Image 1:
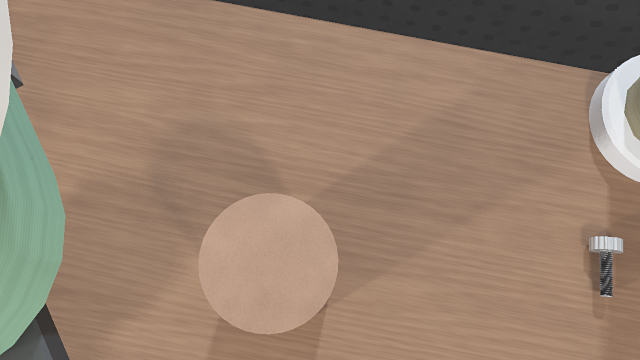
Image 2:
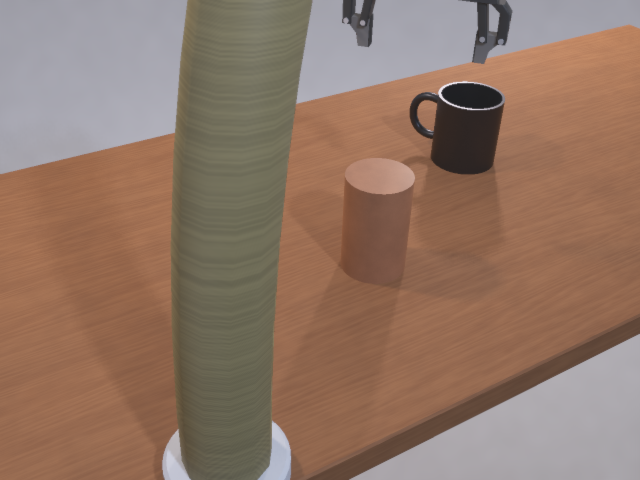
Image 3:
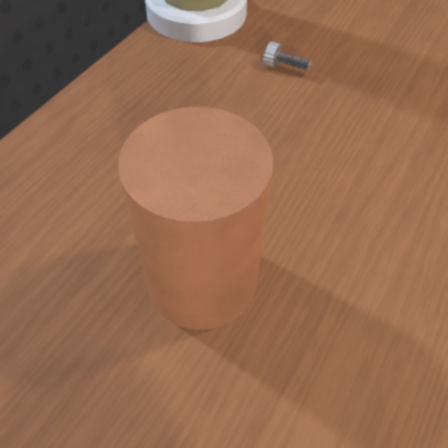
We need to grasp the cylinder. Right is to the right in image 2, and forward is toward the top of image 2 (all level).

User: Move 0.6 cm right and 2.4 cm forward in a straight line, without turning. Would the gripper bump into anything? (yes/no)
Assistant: no
